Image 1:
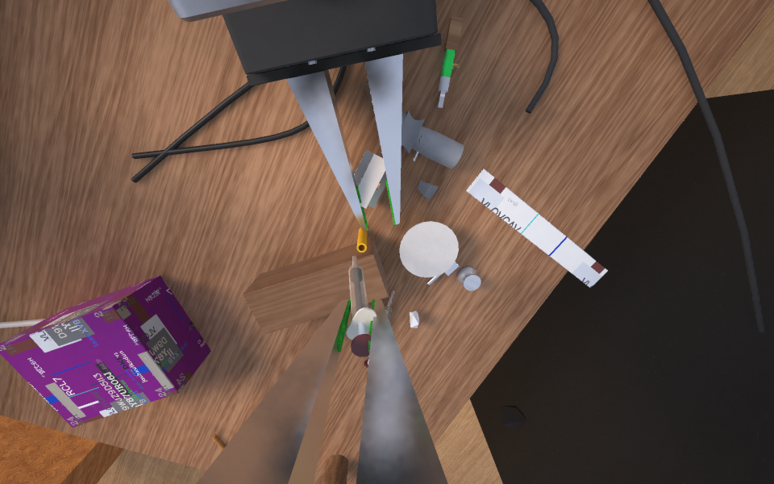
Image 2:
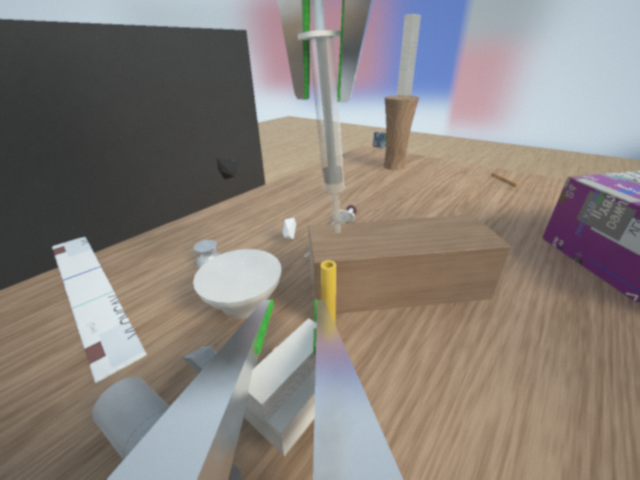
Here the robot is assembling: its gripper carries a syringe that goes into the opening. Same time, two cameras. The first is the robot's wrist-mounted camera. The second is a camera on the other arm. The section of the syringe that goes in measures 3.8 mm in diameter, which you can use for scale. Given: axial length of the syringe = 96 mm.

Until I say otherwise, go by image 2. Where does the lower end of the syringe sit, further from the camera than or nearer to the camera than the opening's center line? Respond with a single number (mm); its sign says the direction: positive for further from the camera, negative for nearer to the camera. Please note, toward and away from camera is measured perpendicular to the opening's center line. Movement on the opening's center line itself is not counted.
-0.8
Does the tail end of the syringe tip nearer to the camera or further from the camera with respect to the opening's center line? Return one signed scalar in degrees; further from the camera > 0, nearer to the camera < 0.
3
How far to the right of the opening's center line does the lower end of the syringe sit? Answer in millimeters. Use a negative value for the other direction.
4.9
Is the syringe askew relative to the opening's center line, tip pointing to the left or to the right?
Right
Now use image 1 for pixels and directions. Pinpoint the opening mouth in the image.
(361, 247)
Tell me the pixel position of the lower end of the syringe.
(354, 257)
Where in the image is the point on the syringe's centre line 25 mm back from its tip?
(355, 272)
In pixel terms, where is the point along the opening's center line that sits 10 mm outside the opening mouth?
(361, 252)
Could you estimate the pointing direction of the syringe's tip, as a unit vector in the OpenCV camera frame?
[-0.15, -0.35, 0.92]
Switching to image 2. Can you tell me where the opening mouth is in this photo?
(328, 264)
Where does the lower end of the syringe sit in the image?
(337, 231)
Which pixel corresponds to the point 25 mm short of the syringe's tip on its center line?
(333, 182)
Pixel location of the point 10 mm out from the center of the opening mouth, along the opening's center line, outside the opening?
(328, 249)
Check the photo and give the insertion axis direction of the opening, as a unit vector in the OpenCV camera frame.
[0.02, 0.85, 0.52]
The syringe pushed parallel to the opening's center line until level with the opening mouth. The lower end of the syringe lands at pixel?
(337, 265)
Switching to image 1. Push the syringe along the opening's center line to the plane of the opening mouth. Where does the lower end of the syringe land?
(355, 248)
